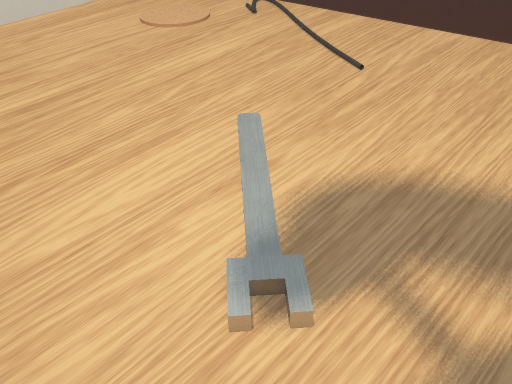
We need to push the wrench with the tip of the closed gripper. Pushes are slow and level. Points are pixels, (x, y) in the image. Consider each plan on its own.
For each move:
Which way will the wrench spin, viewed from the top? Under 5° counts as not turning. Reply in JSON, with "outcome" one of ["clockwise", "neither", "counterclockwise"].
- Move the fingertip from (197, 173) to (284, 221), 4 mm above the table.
{"outcome": "neither"}
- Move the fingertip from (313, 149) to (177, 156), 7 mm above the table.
{"outcome": "counterclockwise"}
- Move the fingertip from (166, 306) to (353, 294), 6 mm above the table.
{"outcome": "counterclockwise"}
